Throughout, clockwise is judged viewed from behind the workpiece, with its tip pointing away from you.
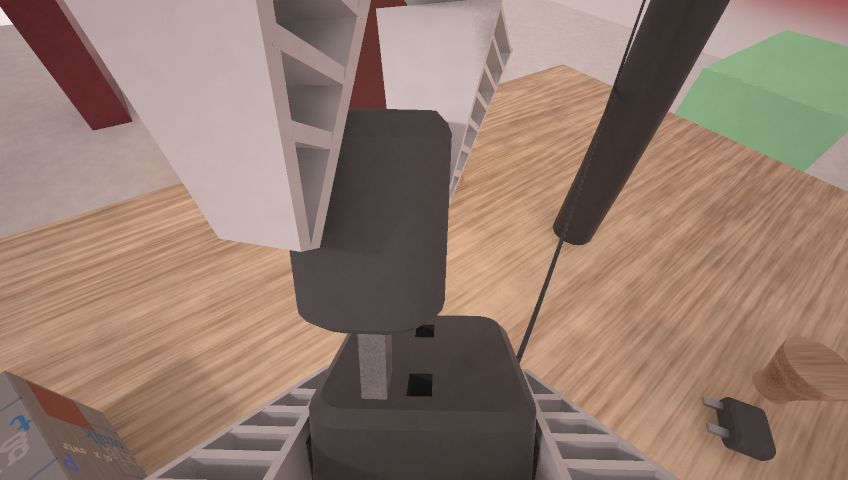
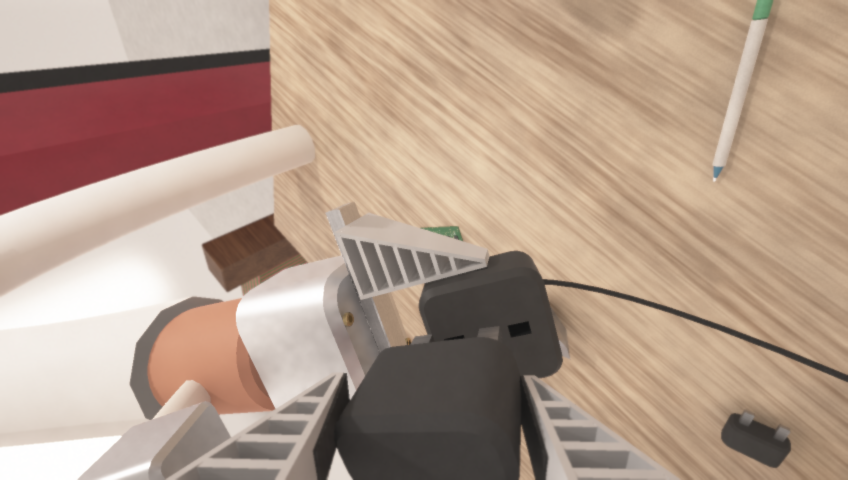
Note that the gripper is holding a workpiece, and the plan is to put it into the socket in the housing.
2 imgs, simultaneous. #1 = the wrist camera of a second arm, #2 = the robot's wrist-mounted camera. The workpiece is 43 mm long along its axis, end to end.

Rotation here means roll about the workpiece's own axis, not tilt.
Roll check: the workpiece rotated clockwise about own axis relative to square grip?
No
